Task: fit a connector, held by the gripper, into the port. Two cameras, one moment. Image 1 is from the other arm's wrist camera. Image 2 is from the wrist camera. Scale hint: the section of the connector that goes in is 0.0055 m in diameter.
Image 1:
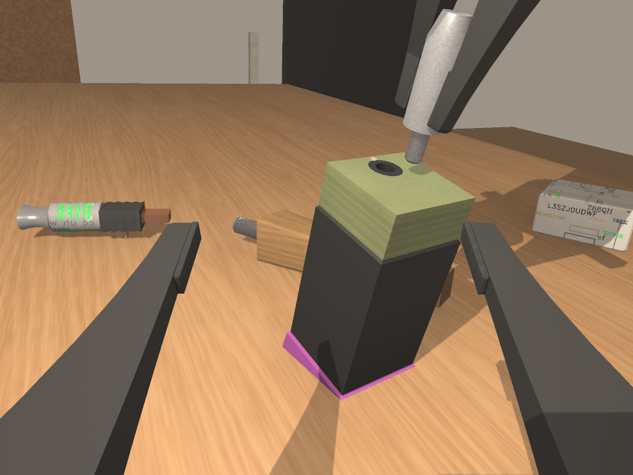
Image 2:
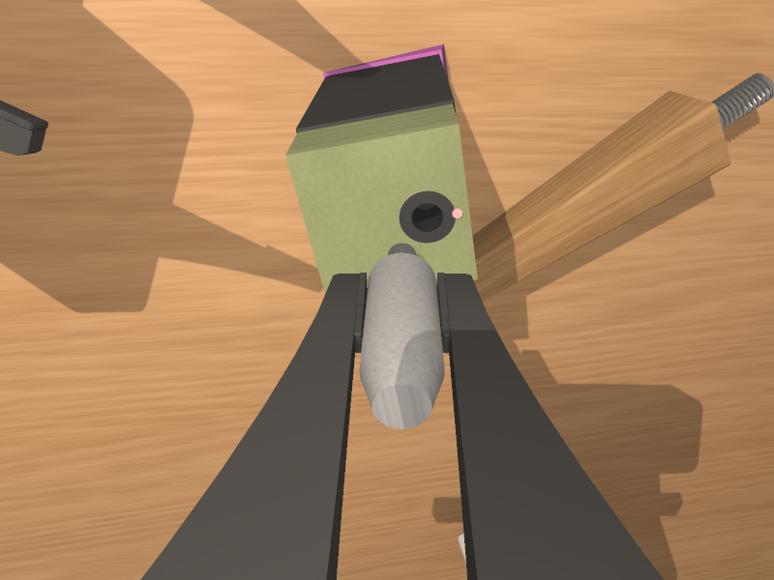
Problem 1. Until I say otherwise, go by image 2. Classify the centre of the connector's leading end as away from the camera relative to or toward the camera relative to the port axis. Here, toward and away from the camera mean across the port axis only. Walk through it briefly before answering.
Image 2: tip at [402, 253], port at [427, 217]
Image 1: tip at [412, 161], port at [385, 167]
Let g be the gap along the axis, d the offset away from image 2's camera, and s the offset to the right in image 2
s ≈ -5.2 mm
In image 2 it looks 6.4 mm out along the axis: 0.41 g + 0.91 d + 0.05 s = 6.4
In image 1 it looks 4.0 mm out along the axis: 0.92 g + 0.25 d + 0.3 s = 4.0
Solving: g = 4.6 mm, d = 5.2 mm
Answer: away
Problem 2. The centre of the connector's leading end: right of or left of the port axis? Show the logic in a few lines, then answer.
Tip at [402, 253], port at [427, 217]
Gap along the axis ≈ 4.6 mm
Pushed straight in, it lands at [402, 242]
Its miss has a component of 26.3 px left
Scale that way ≈ 5.06 px/mm
Offset = 26.3 / 5.06 = 5.2 mm
Answer: left
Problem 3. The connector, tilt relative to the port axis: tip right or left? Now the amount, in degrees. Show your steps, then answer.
Tip at [402, 253]
30 mm back along its center line: [402, 348]
If it were straight, that would be at [402, 348]
The difference has a component of 0.0 px right
At about 6.73 px/mm, that's 0.0 / 6.73 = 0.0 mm
Its rear end leans asin(0.0 / 30) = 0° that way
Answer: 0 degrees
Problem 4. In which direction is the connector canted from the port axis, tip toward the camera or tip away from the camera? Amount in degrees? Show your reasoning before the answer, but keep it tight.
Tip at [402, 253]
30 mm back along its center line: [402, 348]
If it were straight, that would be at [402, 348]
The difference has a component of 0.0 px away from the camera
At about 5.37 px/mm, that's 0.0 / 5.37 = 0.0 mm
Its rear end leans asin(0.0 / 30) = 0° that way
Answer: 0 degrees
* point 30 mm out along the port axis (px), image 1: [411, 71]
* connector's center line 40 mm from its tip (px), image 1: [454, 23]
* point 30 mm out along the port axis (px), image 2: [434, 300]
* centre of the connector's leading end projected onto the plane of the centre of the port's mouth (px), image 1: [408, 174]
